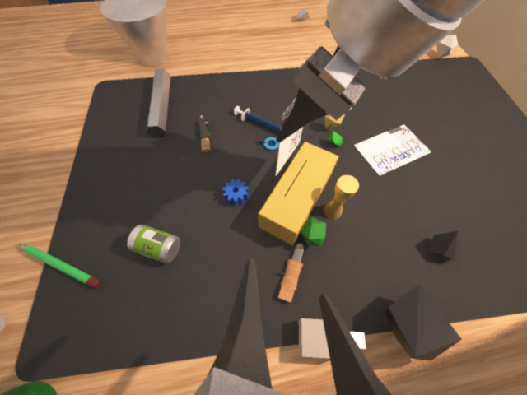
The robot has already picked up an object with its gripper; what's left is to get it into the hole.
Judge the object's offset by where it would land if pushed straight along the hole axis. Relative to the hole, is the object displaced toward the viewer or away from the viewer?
Away from the viewer

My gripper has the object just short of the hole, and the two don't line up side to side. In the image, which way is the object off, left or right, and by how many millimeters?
Left, 13 mm

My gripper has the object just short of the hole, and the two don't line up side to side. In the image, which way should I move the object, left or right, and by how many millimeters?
Right, 13 mm

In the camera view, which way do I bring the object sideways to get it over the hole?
To the right
